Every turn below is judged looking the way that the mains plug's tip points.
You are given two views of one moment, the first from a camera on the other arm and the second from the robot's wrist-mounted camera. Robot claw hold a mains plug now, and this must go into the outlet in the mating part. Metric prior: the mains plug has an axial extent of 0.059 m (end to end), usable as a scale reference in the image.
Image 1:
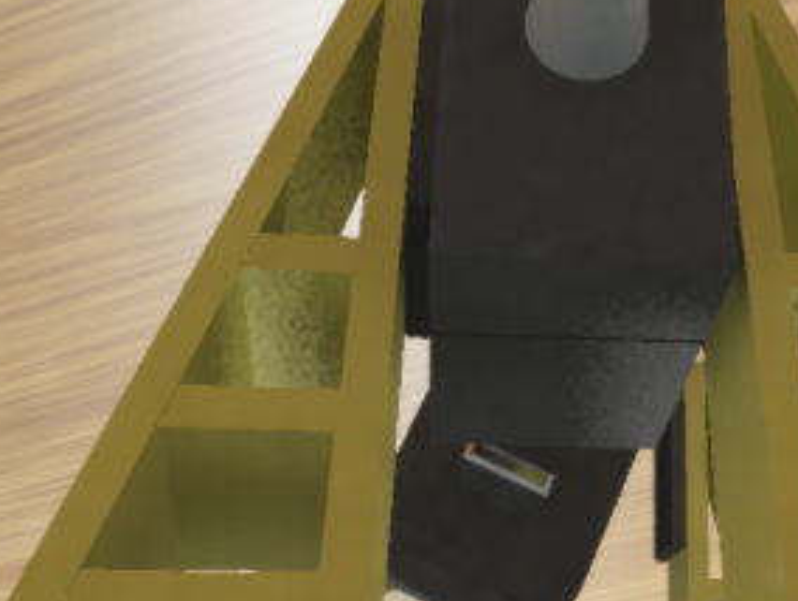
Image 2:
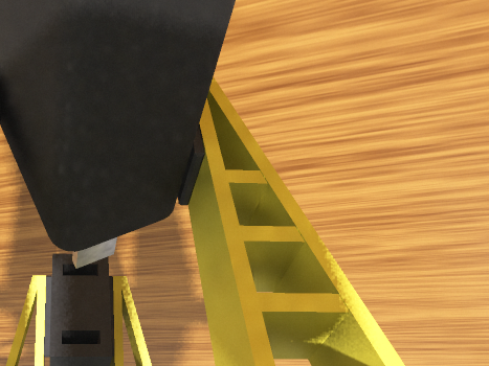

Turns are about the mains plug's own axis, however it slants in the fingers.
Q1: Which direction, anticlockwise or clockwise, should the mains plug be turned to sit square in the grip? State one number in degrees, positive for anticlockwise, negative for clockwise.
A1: -23
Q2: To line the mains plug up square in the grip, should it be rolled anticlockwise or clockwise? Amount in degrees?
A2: clockwise, 23°
